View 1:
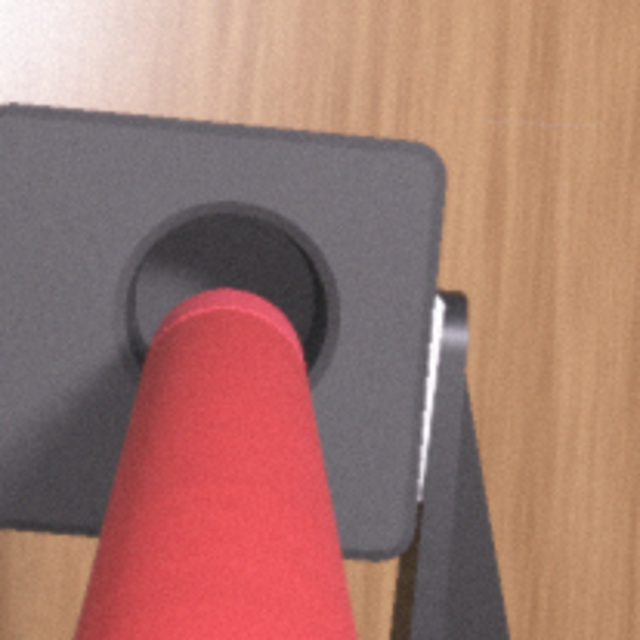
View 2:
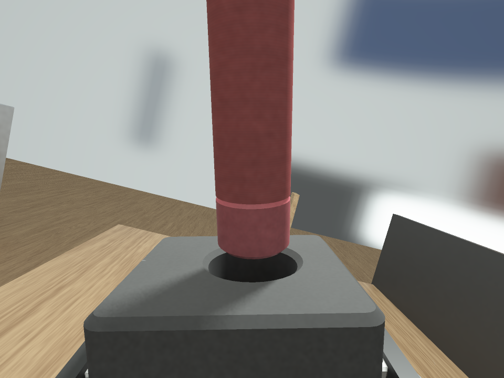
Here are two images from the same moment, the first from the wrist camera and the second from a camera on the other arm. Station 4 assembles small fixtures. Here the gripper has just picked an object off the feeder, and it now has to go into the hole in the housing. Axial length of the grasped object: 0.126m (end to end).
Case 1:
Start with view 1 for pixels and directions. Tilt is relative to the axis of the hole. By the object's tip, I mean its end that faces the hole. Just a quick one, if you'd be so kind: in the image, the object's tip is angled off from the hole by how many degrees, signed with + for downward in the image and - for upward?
-6°
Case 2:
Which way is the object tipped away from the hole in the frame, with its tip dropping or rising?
rising
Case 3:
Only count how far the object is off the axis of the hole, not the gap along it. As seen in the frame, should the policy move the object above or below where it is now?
Above
